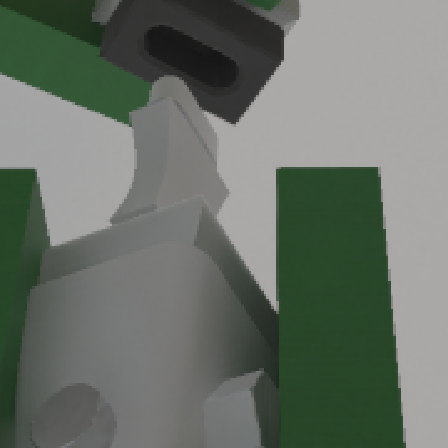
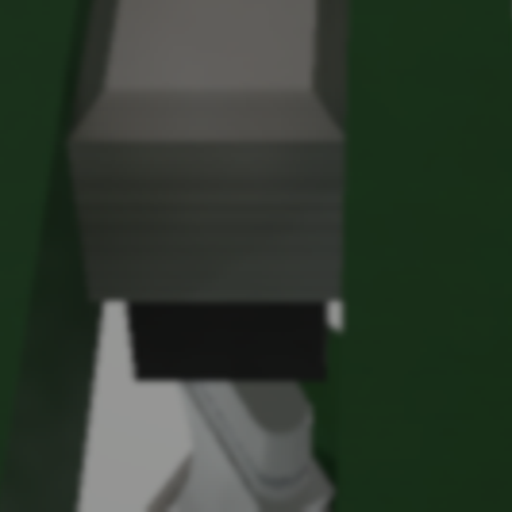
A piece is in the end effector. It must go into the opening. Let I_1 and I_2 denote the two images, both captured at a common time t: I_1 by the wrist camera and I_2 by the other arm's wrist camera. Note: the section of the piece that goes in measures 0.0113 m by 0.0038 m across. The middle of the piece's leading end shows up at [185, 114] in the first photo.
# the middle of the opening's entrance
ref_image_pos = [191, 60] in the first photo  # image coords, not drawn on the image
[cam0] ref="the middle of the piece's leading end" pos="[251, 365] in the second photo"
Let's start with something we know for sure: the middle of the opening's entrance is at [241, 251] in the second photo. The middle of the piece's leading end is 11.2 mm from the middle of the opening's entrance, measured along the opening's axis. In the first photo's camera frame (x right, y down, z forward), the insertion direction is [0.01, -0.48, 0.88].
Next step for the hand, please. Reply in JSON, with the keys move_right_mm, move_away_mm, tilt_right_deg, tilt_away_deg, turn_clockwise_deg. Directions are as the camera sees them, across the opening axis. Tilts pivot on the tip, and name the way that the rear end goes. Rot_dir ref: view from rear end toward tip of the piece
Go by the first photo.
{"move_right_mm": 0.0, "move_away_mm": 0.1, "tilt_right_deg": 1, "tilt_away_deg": -3, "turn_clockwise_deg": -33}
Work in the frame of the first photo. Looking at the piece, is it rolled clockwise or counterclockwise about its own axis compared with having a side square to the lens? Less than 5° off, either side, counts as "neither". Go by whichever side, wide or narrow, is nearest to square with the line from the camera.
Counterclockwise
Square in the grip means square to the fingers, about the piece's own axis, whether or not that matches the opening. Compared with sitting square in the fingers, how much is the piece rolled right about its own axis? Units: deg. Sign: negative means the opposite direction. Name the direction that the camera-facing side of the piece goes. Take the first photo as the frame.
-25
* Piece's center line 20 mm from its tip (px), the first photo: [169, 242]
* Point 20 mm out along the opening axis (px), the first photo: [180, 163]
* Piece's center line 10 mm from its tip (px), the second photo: [249, 456]
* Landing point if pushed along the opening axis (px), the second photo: [243, 251]
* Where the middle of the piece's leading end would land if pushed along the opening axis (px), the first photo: [191, 59]
